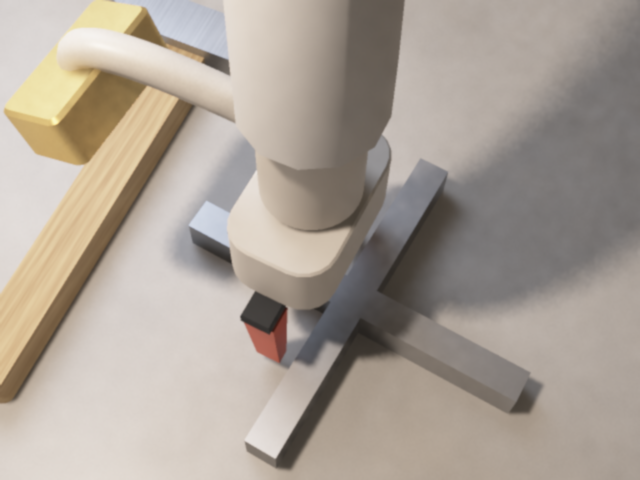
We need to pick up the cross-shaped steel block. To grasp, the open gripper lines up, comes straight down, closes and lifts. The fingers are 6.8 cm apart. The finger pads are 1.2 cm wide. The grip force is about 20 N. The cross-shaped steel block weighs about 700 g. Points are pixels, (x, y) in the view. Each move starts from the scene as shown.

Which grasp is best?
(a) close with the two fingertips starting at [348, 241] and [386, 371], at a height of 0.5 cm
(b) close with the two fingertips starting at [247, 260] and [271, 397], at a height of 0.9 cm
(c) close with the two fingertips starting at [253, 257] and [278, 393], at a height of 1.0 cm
(a)

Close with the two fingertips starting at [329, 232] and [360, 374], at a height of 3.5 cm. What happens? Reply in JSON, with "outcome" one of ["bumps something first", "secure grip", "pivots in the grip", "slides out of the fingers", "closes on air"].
{"outcome": "closes on air"}

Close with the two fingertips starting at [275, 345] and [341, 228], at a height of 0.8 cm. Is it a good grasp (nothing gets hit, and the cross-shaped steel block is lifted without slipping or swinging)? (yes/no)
yes

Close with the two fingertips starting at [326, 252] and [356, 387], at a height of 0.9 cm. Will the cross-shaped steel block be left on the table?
No.

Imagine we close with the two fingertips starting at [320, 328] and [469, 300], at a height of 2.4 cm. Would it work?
No.

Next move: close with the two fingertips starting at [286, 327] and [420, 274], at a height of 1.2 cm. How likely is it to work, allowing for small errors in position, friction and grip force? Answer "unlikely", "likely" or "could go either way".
likely
